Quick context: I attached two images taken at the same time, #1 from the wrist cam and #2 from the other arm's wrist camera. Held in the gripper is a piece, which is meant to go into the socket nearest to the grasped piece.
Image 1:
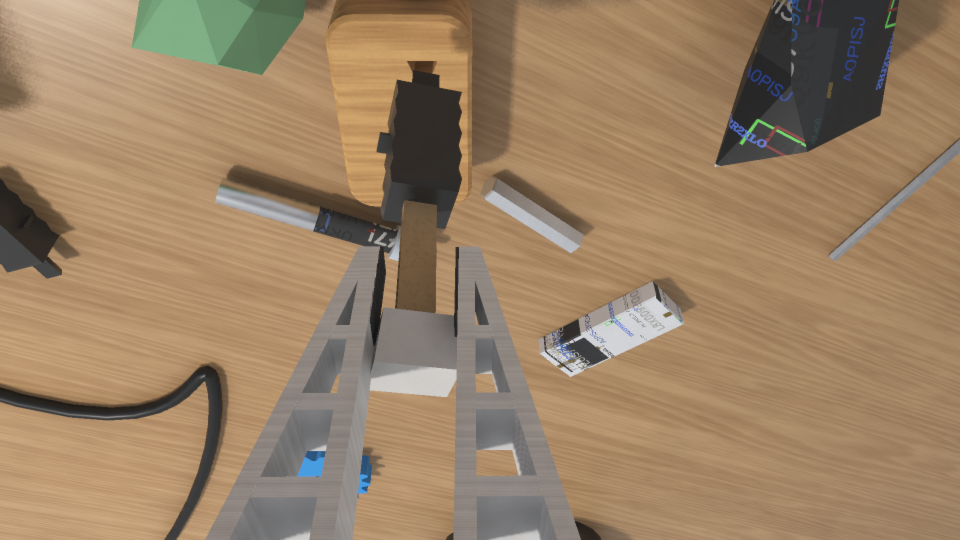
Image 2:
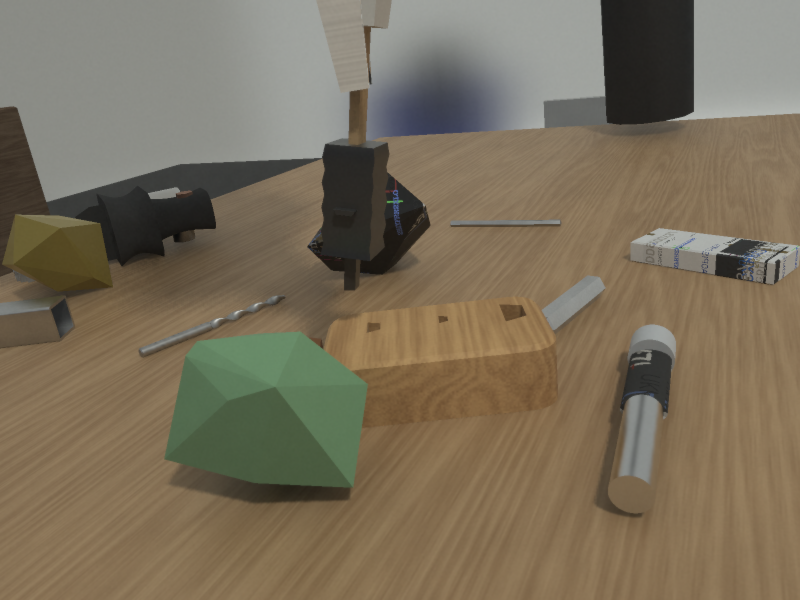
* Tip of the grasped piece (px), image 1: (425, 76)
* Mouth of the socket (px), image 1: (422, 67)
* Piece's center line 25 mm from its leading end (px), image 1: (422, 150)
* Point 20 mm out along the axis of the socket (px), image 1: (418, 110)
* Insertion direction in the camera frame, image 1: [-0.01, -0.72, 0.69]
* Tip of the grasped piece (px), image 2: (352, 287)
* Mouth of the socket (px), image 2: (373, 326)
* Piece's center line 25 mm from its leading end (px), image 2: (355, 202)
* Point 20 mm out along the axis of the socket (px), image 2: (364, 262)
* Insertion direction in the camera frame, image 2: [0.11, 0.93, 0.35]
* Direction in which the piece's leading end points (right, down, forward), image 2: [-0.06, 0.94, 0.35]
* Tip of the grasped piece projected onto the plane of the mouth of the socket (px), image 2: (358, 326)
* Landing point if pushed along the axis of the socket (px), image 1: (427, 51)
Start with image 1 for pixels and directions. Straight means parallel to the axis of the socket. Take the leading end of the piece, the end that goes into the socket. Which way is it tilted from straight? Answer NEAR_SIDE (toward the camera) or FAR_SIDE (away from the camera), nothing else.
NEAR_SIDE
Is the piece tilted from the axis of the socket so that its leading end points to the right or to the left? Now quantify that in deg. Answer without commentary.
2° left
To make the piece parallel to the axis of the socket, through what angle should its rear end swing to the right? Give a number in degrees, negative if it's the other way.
-2
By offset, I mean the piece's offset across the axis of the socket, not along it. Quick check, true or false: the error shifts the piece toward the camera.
True
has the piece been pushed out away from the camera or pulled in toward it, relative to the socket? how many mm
pulled in toward the camera, 4.8 mm
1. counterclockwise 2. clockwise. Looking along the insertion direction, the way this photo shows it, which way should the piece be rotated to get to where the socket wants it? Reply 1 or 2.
1
